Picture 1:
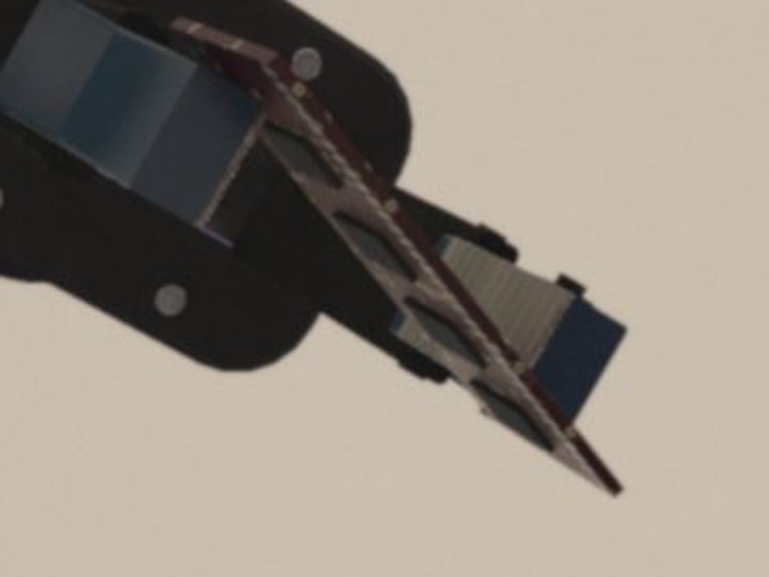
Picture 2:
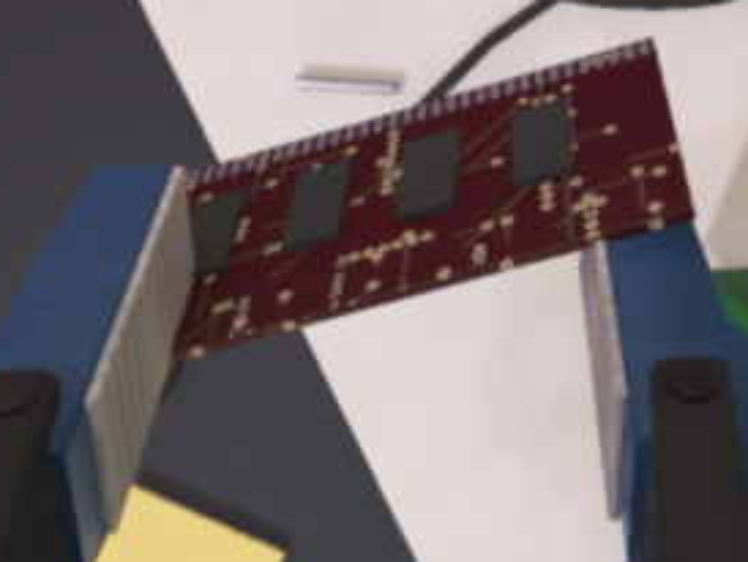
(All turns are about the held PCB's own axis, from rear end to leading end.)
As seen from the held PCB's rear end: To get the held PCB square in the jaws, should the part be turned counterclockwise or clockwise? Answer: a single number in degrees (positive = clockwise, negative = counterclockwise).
18.8
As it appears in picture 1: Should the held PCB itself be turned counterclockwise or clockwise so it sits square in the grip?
counterclockwise
